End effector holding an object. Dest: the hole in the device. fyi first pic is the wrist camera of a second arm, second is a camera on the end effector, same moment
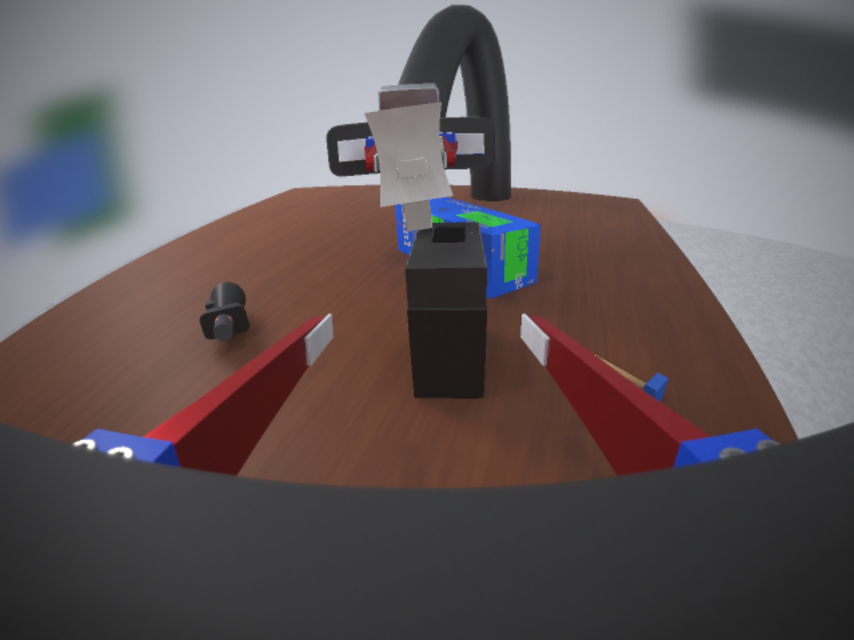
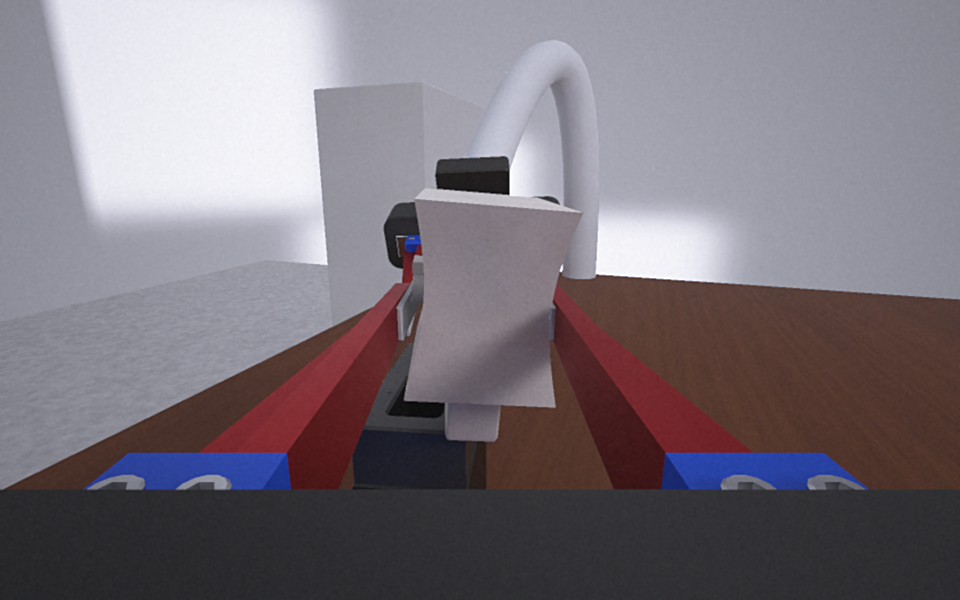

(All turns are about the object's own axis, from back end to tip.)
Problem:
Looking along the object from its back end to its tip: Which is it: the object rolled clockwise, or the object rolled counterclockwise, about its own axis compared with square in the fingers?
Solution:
counterclockwise

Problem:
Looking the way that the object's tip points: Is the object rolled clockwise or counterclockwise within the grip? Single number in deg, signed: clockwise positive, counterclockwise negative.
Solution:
-4

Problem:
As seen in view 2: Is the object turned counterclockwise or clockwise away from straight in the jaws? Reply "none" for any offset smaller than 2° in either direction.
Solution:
counterclockwise
